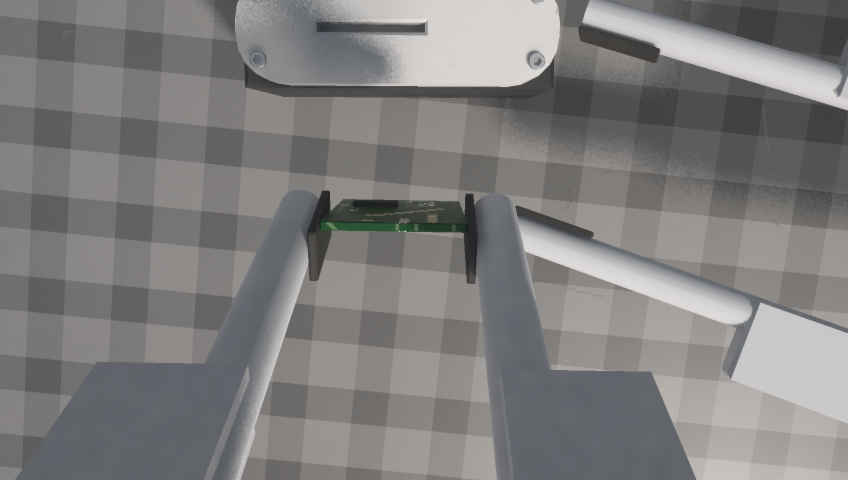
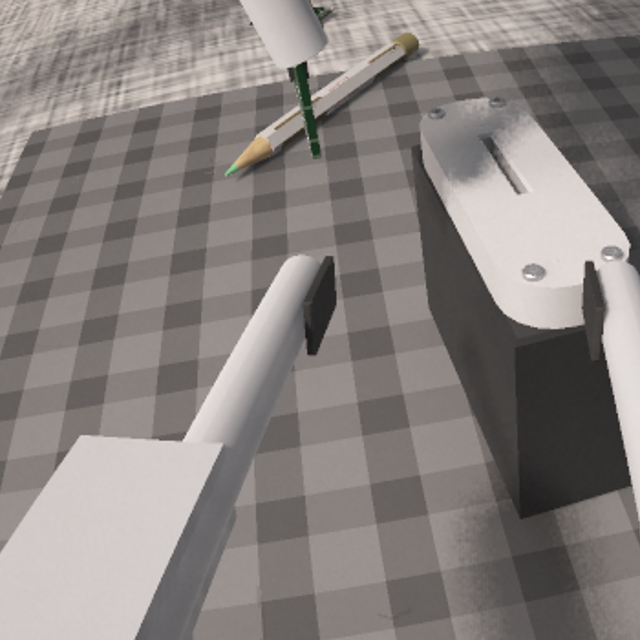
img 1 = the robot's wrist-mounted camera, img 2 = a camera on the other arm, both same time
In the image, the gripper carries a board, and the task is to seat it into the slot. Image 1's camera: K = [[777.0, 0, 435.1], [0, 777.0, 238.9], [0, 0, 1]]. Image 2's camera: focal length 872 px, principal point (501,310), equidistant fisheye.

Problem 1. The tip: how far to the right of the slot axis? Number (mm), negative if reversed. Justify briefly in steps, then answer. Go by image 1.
Tip at (401,203), slot at (370,26)
Gap along the axis ≈ 21.5 mm
Pushed straight in, it lands at (404,195)
Its miss has a component of 32.3 px to the right
Scale that way ≈ 4.08 px/mm
Offset = 32.3 / 4.08 = 7.9 mm
Answer: +7.9
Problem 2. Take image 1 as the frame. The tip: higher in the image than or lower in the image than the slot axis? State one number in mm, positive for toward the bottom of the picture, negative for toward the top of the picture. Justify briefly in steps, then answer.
Tip at (401,203), slot at (370,26)
Gap along the axis ≈ 21.5 mm
Pushed straight in, it lands at (404,195)
Its miss has a component of 168.9 px toward the bottom of the picture
Scale that way ≈ 4.13 px/mm
Offset = 168.9 / 4.13 = 40.9 mm
Answer: +40.9
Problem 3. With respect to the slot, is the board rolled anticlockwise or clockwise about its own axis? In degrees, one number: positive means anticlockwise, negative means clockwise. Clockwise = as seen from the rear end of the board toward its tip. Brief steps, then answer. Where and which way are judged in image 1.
Across its tip, its midline runs from (343,202) to (458,204)
Matched to the slot, that would run from (343,203) to (458,203)
So it's rolled about 1° clockwise
Answer: -1
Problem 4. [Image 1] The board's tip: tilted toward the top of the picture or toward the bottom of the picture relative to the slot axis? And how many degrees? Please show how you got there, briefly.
Tip at (401,203)
30 mm back along its center line: (395,220)
If it were straight, that would be at (395,218)
The difference has a component of 2.5 px toward the bottom of the picture
At about 5.43 px/mm, that's 2.5 / 5.43 = 0.5 mm
Its rear end leans asin(0.5 / 30) = 1° that way, so its tip points toward the top of the picture
Answer: 1 degree up
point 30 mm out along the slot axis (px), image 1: (359,6)
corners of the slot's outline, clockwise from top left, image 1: (316,21), (425,22), (425,32), (316,31)
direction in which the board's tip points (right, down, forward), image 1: [-0.01, -0.15, 0.99]
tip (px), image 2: (308,127)
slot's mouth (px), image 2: (503,161)
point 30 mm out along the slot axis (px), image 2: (498,34)
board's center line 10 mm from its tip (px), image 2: (300,80)
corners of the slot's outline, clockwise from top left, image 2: (480,136), (490,134), (529,190), (518,192)
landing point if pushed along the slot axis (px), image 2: (325,220)
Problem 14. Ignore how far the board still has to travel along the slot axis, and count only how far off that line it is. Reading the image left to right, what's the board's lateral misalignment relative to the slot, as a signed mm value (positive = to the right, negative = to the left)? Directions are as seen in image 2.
-38.6 mm
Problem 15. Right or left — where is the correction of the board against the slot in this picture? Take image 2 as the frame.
Right
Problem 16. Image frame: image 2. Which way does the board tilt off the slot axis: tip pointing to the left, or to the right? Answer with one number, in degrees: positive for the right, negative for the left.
+1
